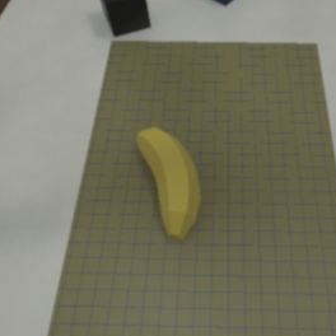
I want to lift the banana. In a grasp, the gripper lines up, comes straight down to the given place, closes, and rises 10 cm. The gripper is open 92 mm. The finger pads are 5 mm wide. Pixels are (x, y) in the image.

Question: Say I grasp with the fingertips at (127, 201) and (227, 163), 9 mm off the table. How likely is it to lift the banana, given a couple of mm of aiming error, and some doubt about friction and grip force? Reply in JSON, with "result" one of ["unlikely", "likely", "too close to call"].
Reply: {"result": "likely"}
